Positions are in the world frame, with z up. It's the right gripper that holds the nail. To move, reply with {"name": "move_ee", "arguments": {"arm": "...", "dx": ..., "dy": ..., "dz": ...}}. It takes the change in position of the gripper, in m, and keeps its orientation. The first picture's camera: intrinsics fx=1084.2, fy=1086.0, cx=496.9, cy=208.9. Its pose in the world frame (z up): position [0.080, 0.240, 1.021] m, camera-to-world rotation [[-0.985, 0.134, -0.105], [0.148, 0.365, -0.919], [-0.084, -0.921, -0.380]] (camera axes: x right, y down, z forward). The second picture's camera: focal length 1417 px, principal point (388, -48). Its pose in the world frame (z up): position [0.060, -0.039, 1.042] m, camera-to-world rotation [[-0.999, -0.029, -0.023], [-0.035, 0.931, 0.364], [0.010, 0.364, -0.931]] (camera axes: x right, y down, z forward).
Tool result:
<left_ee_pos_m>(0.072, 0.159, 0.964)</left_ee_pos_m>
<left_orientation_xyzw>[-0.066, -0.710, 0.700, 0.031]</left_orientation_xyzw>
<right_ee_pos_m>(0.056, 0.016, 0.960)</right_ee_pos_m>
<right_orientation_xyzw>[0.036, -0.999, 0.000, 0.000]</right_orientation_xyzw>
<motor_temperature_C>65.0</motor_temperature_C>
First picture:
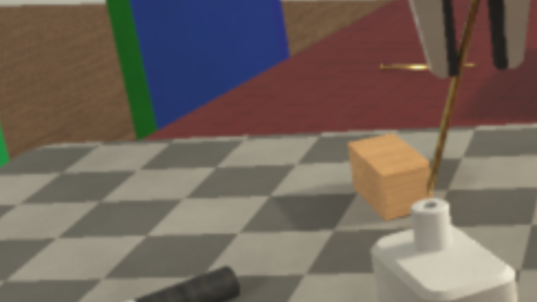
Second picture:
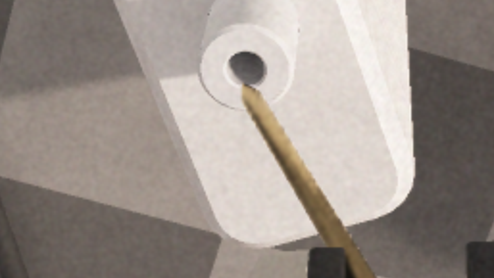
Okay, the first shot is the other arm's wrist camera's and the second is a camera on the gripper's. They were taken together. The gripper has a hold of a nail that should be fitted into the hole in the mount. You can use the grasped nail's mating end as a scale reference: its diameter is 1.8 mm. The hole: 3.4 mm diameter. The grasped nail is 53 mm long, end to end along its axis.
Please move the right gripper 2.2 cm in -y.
{"name": "move_ee", "arguments": {"arm": "right", "dx": 0.000, "dy": -0.022, "dz": 0.000}}
